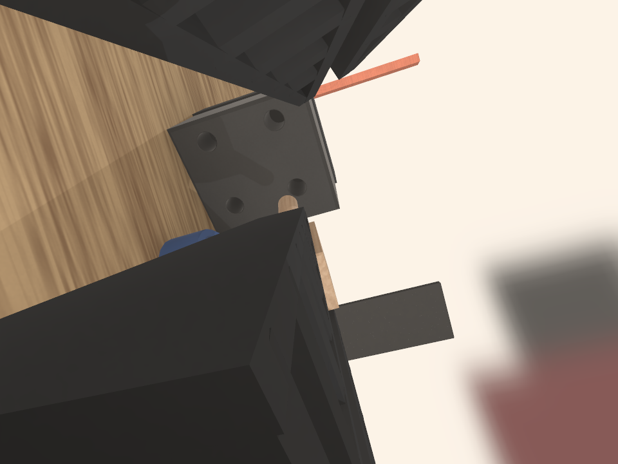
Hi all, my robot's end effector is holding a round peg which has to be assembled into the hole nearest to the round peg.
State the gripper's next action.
Tilt the round peg's back end 6° to the left, pivoting on its leading end. Move the round peg 3 mm to the right and 1 mm toward the viewer. Then push it straight in.
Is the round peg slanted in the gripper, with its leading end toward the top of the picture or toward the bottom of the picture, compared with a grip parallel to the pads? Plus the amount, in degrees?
up, 1°
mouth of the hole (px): (297, 187)
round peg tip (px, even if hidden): (287, 203)
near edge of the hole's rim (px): (298, 178)
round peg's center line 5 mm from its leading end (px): (288, 207)
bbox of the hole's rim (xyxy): [287, 178, 306, 196]
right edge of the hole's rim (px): (306, 188)
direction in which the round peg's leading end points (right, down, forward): [-0.10, -0.44, 0.89]
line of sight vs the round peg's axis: 21°
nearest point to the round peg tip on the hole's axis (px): (295, 201)
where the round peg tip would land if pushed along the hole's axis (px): (290, 189)
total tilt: 6°
